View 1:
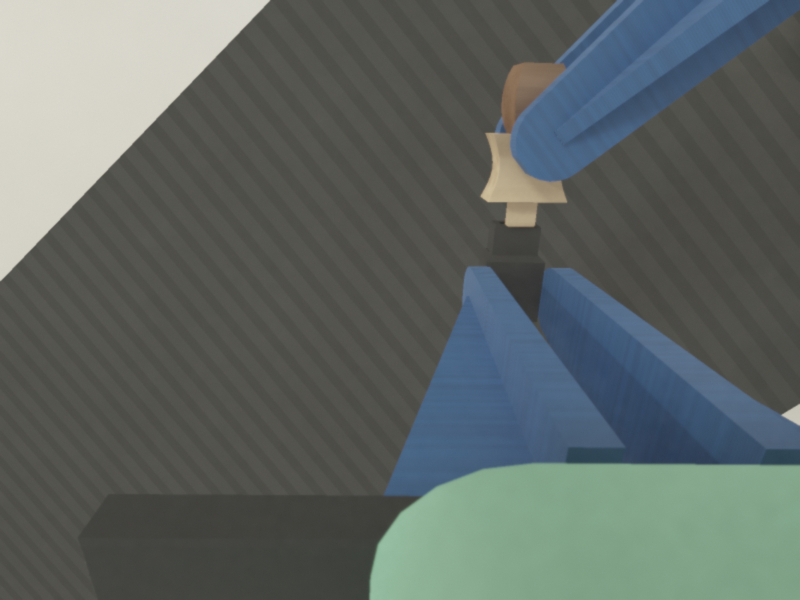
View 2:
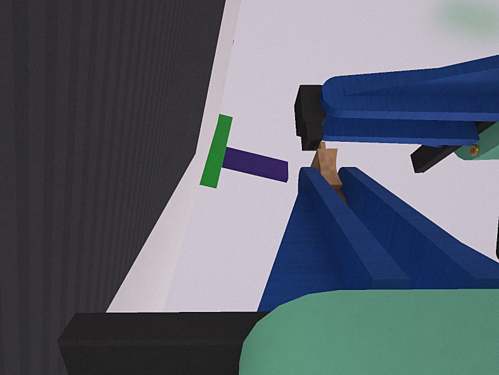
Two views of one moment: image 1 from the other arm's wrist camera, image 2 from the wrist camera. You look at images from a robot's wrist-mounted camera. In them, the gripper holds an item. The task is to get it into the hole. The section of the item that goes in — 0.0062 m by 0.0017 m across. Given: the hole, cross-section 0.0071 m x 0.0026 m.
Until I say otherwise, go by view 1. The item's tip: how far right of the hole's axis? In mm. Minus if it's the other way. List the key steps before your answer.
Tip at x=519, y=225, hole at x=515, y=223
Gap along the axis ≈ 0.2 mm
Pushed straight in, it lands at x=519, y=226
Its miss has a component of 5.0 px right
Scale that way ≈ 4.51 px/mm
Offset = 5.0 / 4.51 = 1.1 mm
Final answer: 1.1
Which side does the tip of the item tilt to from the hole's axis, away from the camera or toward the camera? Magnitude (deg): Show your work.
If it were straight, the item would be seen about 79° from end-on
It's seen about 78° from end-on
Its back end leans 79 - 78 = 1° toward the camera, so its tip points away from the camera
Final answer: away, 1 degree
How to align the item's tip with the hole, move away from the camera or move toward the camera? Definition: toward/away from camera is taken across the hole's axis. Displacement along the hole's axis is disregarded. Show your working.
View 1: tip at x=519, y=225, hole at x=515, y=223
View 2: tip at x=321, y=145, hole at x=312, y=145
Let g be the gap along the axis, d the offset away from view 1's camera, and s the offset to the right in view 1
s ≈ 1.1 mm
In view 1 it looks -0.4 mm out along the axis: 0.98 g + 0.19 d = -0.4
In view 2 it looks 3.2 mm across the axis (right is positive): -0.86 d + 0.51 s = 3.2
Solving: g = 0.2 mm, d = -3.1 mm
Final answer: away
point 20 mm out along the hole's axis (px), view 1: x=525, y=131
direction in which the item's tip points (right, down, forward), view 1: [-0.02, 0.93, 0.36]
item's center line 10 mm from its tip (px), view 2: x=323, y=169
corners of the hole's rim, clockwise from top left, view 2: x=311, y=140, x=318, y=140, x=313, y=149, x=307, y=149
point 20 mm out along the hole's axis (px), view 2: x=317, y=194
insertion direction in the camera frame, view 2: [-0.01, -0.94, 0.35]
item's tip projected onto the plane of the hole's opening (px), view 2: x=321, y=144
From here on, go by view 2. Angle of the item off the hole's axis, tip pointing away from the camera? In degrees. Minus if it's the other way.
0
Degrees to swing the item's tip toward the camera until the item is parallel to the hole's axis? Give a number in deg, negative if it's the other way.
0
